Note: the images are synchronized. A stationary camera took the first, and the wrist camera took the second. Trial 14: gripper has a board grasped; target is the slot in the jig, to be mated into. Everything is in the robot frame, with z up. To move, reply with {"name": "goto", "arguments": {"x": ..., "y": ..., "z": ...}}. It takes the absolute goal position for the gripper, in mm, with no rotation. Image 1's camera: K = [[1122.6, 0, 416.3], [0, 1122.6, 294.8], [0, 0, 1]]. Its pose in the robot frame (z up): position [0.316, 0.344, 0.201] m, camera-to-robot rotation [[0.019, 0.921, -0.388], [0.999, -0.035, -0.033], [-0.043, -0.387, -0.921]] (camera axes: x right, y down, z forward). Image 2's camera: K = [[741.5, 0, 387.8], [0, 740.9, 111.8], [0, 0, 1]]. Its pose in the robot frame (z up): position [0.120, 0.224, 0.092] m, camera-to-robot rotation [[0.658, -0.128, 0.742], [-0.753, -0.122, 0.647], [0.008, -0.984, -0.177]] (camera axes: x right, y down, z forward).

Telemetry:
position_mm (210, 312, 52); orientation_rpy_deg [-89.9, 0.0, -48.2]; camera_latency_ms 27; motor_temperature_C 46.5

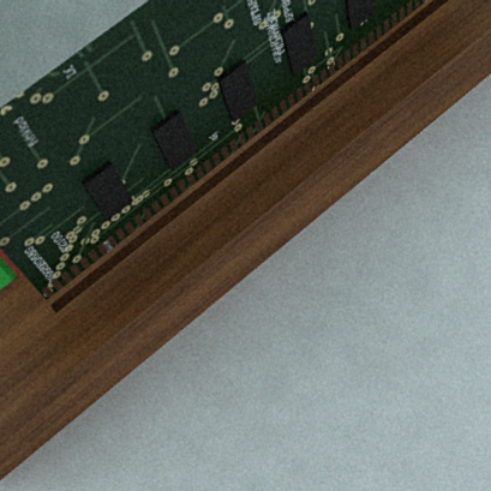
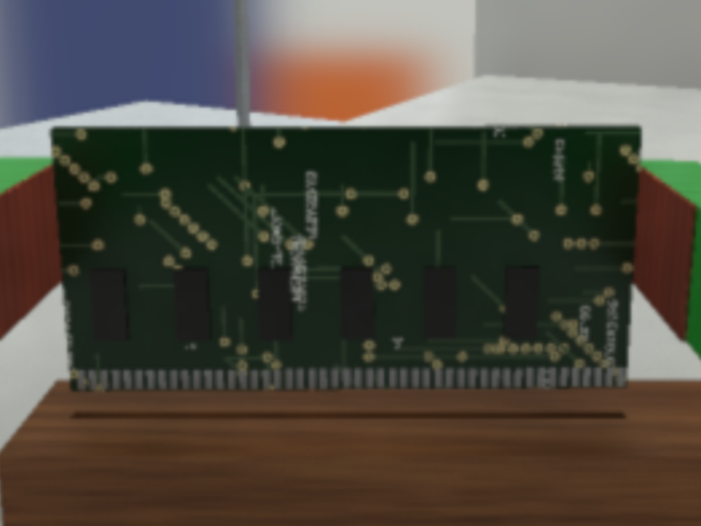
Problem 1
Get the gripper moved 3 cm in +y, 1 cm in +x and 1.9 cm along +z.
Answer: {"name": "goto", "arguments": {"x": 220, "y": 342, "z": 71}}
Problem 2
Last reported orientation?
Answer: [-89.9, 0.0, -48.2]
